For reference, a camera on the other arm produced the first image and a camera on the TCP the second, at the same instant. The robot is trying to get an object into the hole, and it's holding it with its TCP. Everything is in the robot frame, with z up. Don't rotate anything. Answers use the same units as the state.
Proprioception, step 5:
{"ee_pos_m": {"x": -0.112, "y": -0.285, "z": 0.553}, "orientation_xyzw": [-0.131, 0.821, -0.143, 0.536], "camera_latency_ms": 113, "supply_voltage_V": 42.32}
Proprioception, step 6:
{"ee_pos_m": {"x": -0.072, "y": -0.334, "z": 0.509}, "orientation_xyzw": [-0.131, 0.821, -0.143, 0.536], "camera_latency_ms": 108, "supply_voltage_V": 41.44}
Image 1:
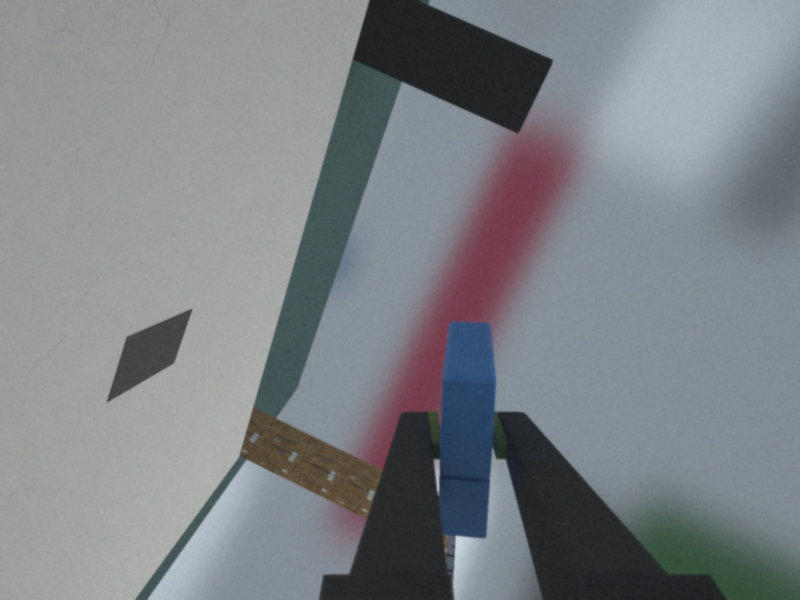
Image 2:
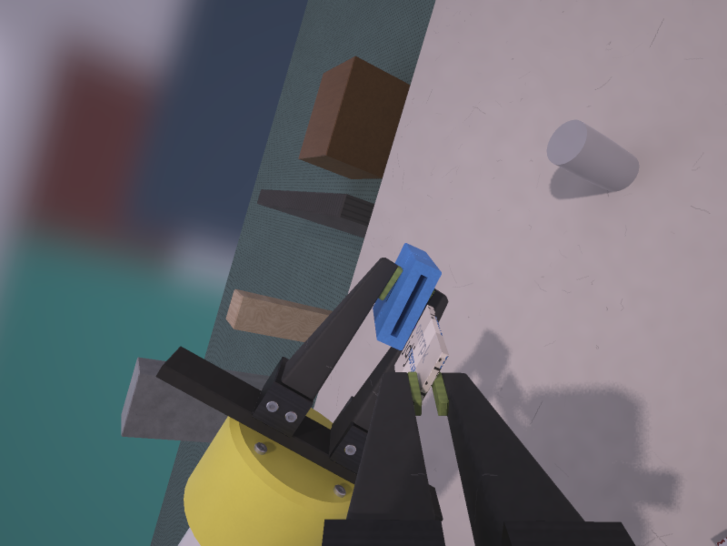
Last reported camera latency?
108 ms
